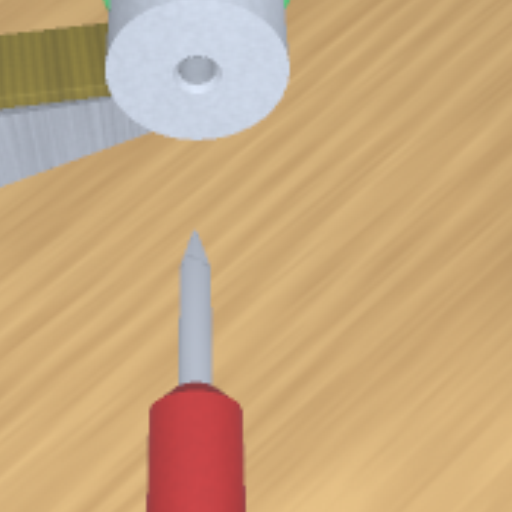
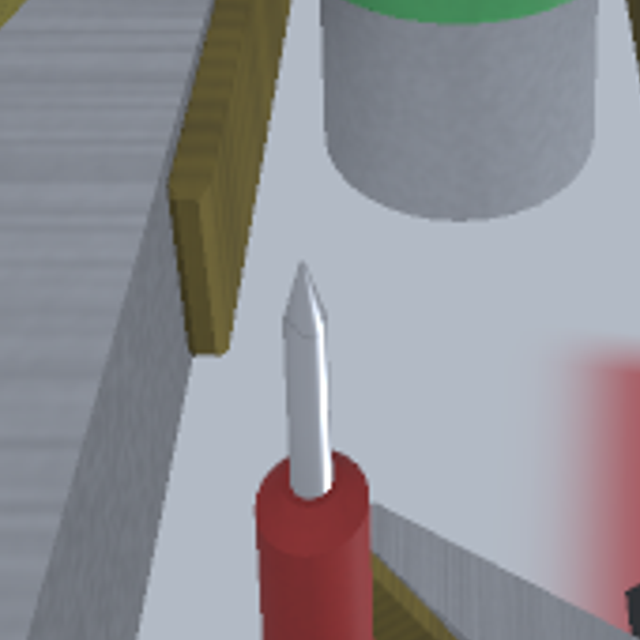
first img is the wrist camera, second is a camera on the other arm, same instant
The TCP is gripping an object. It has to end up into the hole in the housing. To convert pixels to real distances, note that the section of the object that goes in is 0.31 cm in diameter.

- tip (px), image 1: [194, 231]
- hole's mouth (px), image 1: [197, 75]
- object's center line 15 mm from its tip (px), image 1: [195, 356]
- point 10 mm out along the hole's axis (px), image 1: [198, 149]
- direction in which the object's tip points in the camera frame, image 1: [-0.01, -0.84, 0.54]
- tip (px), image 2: [302, 263]
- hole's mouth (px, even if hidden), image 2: [459, 124]
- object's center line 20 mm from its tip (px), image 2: [312, 489]
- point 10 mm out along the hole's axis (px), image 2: [459, 247]
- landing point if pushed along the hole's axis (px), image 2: [296, 128]
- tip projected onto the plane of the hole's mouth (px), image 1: [194, 152]

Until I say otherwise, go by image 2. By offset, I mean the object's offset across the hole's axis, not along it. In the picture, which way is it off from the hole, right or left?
left

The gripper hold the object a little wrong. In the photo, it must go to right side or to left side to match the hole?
Right side

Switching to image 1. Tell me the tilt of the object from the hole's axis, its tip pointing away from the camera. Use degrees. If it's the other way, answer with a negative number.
0

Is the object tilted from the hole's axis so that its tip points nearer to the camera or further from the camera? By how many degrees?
0°
